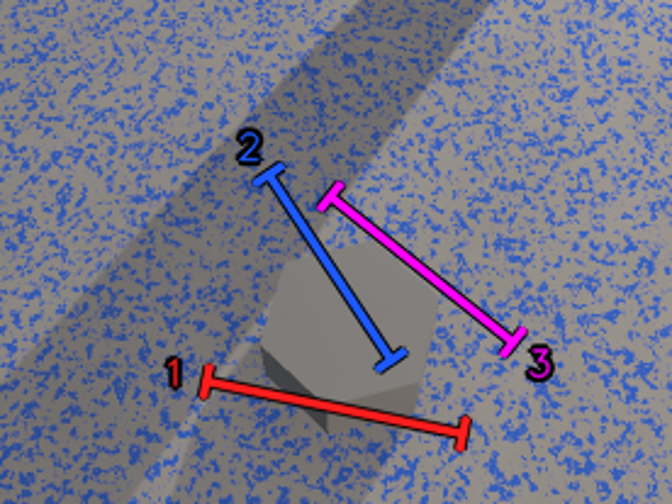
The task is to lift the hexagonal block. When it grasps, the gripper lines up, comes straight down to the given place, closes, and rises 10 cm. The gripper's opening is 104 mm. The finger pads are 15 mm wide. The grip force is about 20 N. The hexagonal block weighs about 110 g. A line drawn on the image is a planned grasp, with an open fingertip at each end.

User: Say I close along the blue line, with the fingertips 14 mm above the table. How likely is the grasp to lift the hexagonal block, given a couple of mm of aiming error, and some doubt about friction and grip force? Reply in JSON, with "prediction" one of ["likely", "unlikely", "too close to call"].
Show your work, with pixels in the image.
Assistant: Open fingertips: (268, 174) and (391, 360)
Way in: a finger hits the hexagonal block at (409, 333).
Answer: {"prediction": "unlikely"}
